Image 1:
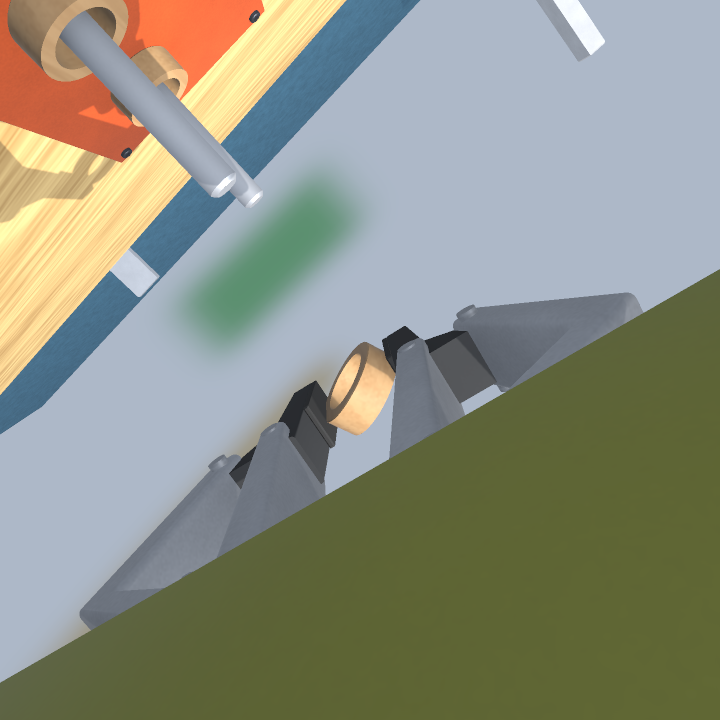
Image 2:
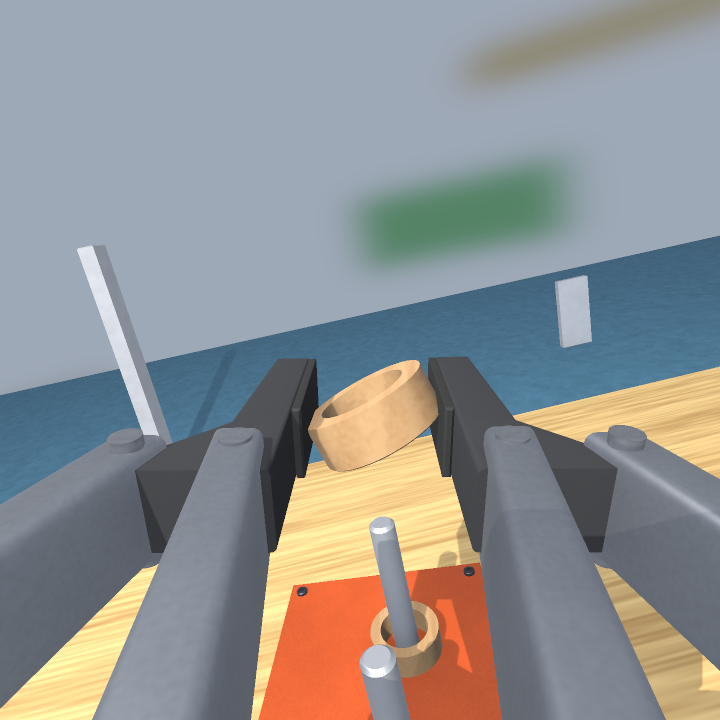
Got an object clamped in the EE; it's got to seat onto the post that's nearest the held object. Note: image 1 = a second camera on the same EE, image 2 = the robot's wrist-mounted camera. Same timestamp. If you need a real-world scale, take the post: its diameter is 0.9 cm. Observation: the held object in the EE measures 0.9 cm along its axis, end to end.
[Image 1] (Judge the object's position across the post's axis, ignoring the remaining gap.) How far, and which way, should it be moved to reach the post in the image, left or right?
13.1 mm right
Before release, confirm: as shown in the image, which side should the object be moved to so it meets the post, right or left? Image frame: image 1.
Right
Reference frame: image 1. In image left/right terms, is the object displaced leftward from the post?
Yes
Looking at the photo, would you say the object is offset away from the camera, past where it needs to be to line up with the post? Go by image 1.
No
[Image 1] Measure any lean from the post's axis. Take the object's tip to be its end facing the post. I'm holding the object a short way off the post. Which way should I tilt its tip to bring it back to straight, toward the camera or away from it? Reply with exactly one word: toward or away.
away
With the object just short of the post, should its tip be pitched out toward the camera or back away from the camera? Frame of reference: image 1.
Back away from the camera
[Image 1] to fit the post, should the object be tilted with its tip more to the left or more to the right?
right
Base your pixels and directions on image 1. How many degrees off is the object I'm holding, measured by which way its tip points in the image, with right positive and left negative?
-18.4°
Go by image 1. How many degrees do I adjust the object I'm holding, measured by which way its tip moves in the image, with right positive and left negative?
18.4°
